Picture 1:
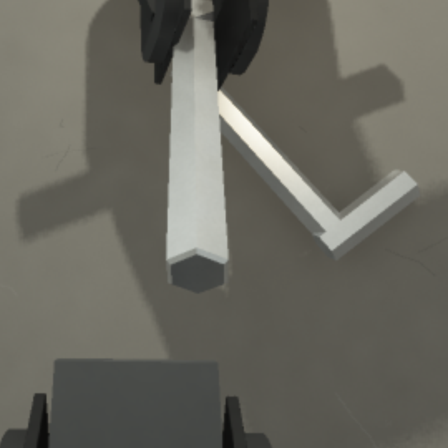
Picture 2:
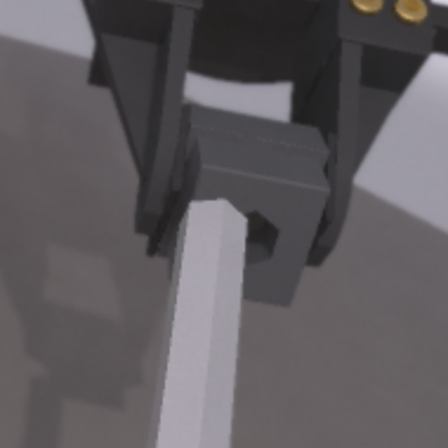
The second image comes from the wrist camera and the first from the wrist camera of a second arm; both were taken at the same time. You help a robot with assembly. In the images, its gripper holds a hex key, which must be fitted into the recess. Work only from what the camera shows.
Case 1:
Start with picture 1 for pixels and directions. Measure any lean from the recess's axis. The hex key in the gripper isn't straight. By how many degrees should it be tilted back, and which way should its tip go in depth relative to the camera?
21°, tip away from the camera
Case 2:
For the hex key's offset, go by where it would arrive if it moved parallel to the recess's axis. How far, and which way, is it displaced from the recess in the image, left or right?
9 mm right
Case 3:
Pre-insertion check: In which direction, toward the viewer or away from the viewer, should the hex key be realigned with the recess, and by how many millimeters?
Away from the viewer, 7 mm
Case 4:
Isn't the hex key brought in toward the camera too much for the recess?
Yes
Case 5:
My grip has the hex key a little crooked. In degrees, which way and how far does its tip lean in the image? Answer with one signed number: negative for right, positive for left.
2°
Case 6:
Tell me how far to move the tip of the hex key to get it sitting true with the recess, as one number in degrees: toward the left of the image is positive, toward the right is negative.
-2°
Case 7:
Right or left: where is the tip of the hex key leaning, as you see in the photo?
left
